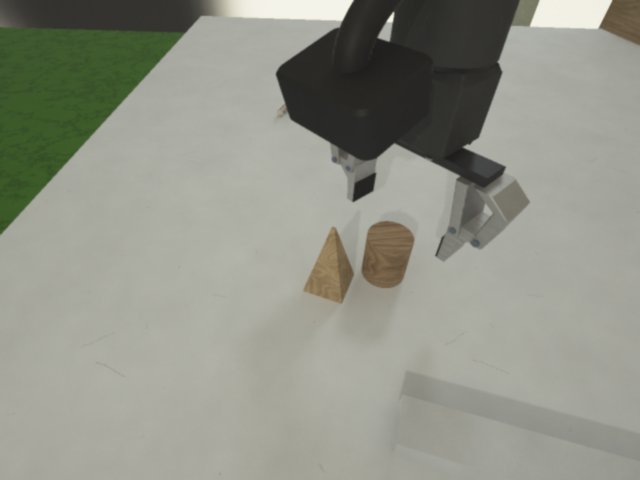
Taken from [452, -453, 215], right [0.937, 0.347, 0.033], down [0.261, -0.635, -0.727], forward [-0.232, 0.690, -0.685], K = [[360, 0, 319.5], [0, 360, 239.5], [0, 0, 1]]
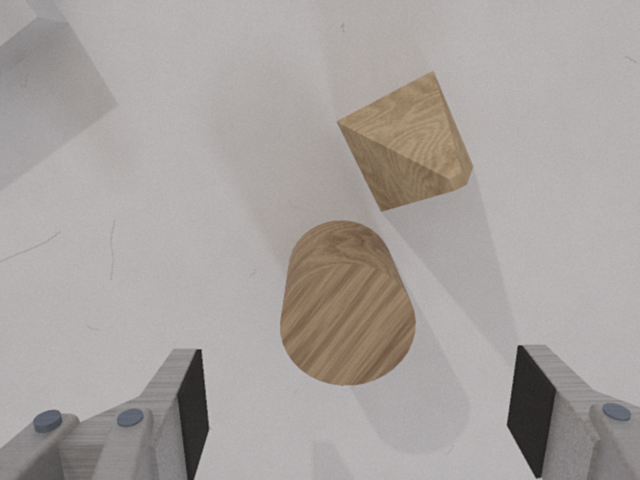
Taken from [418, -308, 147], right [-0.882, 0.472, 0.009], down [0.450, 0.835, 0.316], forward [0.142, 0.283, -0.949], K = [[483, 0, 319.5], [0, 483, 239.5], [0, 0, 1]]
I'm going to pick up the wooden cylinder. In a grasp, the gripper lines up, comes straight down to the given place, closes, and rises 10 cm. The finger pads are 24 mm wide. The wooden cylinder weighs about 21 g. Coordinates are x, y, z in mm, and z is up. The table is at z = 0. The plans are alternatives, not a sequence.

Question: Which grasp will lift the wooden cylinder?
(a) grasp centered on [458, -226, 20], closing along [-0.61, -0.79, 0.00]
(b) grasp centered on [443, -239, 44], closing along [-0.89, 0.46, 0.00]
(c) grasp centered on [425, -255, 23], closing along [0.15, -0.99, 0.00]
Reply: (c)
